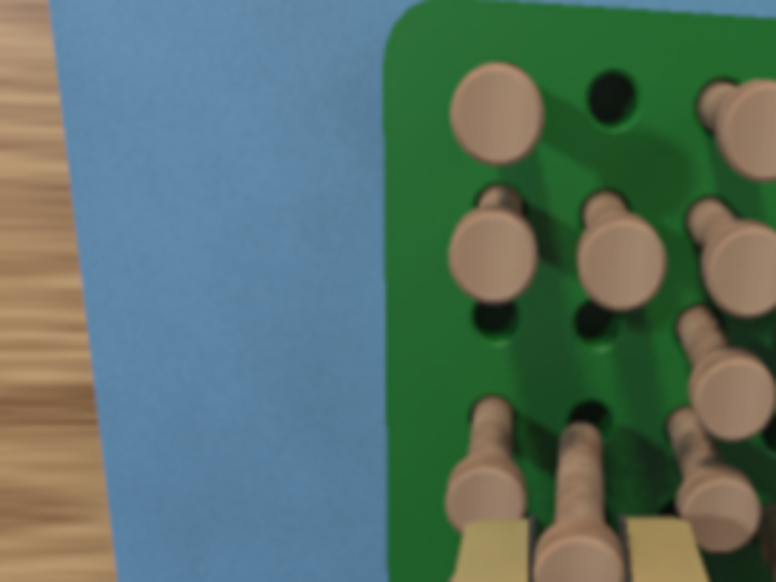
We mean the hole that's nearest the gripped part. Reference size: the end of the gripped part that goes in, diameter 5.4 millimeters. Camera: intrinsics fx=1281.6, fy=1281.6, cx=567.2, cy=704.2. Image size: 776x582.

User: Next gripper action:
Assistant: Tilt the gripped part's back end 2.2° right, pivoting on its tip. Shift the gripped part 1.7 mm right and 0.9 mm farther from the camera. Then push it straight in.
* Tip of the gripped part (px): (580, 443)
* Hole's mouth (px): (591, 424)
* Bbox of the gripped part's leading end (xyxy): [560, 423, 601, 463]
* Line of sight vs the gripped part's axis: 17.2°
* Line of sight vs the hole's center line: 16.6°
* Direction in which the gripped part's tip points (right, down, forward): [0.01, -0.48, 0.88]
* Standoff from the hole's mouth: 10.7 mm
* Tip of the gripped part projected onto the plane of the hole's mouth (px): (578, 419)
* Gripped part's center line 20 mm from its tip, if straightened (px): (586, 495)
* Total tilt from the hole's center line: 2.3°
